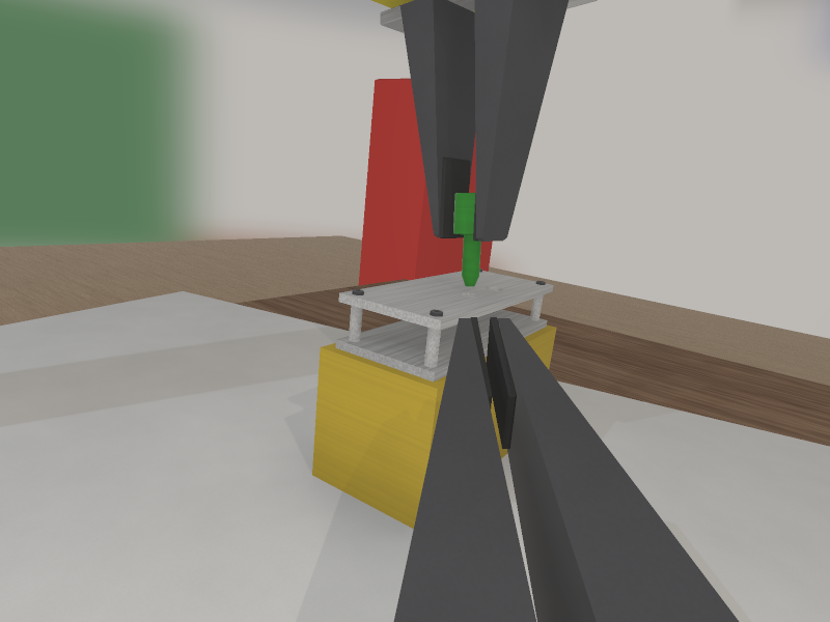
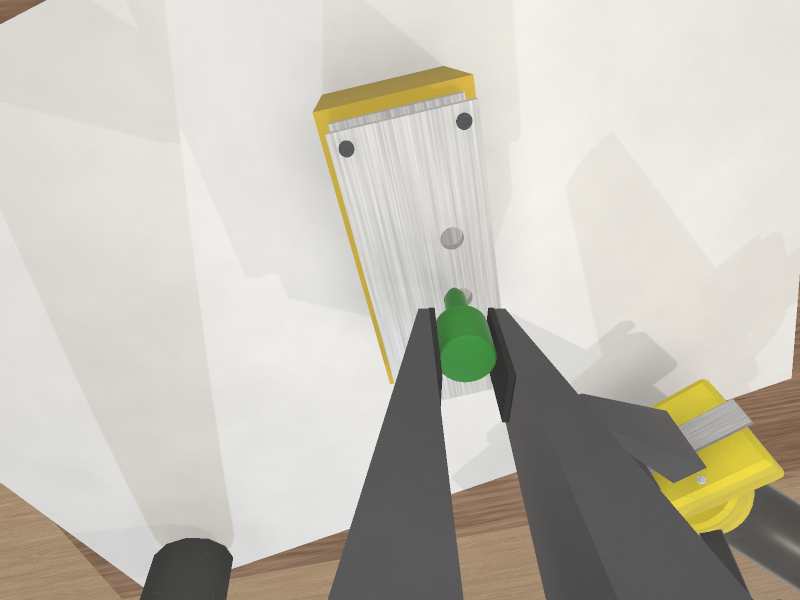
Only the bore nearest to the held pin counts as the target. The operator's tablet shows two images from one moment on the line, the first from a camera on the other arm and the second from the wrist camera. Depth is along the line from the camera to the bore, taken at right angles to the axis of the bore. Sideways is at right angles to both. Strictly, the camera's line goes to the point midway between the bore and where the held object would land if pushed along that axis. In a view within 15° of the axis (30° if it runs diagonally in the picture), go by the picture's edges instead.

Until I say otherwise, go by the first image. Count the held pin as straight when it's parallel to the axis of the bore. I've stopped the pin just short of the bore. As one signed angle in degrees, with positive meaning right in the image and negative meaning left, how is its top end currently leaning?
-4.6°
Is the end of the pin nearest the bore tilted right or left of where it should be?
right
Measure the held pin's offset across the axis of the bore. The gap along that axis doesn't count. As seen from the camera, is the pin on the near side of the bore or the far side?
far
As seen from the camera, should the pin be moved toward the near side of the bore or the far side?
near
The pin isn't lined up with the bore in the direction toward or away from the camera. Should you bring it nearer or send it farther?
Nearer
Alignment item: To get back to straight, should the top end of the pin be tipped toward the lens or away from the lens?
The top end should be tipped 3.0° toward the lens.
